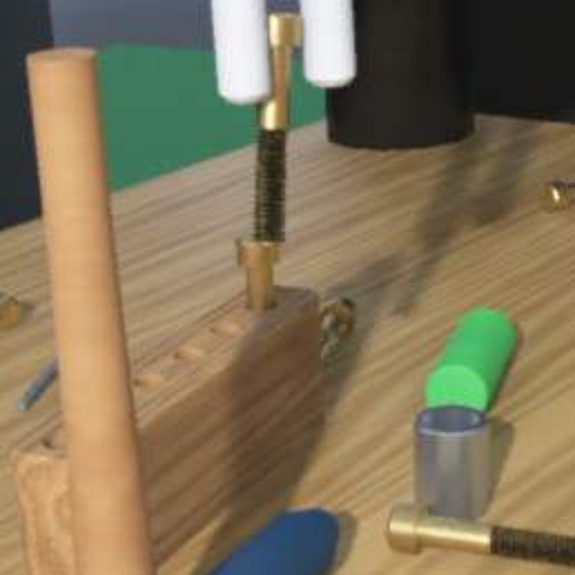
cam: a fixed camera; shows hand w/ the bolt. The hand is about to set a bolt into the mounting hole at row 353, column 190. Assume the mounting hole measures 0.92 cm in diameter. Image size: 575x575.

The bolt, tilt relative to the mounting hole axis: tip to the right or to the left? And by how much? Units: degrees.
left, 5 deg
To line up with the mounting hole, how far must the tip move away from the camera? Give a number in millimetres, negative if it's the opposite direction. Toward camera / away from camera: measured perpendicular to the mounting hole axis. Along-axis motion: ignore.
37.7
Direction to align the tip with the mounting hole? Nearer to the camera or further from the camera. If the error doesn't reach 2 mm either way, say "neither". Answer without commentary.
further
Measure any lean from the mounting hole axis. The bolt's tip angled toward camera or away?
toward
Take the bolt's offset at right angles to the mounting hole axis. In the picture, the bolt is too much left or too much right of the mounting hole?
Too much right
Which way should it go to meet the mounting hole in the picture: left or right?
Left
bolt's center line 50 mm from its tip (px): [275, 22]
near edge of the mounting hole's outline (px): [190, 360]
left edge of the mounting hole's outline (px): [173, 355]
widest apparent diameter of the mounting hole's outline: 34 px
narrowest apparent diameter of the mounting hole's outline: 12 px
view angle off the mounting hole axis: 69 deg
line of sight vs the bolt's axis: 82 deg
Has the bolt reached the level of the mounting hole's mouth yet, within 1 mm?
no
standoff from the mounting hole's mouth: 40.7 mm
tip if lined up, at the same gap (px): [178, 205]
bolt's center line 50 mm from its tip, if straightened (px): [256, 25]
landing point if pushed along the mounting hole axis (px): [278, 402]
